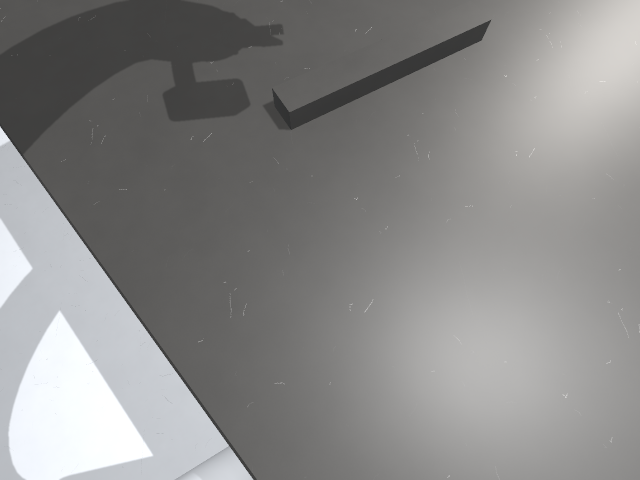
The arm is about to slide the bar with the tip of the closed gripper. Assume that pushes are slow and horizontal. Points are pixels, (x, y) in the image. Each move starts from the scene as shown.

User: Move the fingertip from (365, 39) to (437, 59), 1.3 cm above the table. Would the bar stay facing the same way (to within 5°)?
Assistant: No

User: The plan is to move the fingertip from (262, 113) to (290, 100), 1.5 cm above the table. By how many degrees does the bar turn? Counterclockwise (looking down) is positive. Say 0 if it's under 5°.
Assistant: 0

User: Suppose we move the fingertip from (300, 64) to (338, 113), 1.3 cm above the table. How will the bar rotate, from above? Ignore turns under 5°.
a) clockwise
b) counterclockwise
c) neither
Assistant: b

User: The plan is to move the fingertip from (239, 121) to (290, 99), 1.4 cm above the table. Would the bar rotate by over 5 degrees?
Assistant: No.

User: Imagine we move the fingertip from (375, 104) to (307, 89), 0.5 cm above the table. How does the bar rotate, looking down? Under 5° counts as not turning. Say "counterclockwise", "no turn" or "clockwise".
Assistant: clockwise

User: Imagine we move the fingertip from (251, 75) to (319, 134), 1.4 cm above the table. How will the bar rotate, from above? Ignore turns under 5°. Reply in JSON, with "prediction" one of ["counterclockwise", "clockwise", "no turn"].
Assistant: {"prediction": "counterclockwise"}
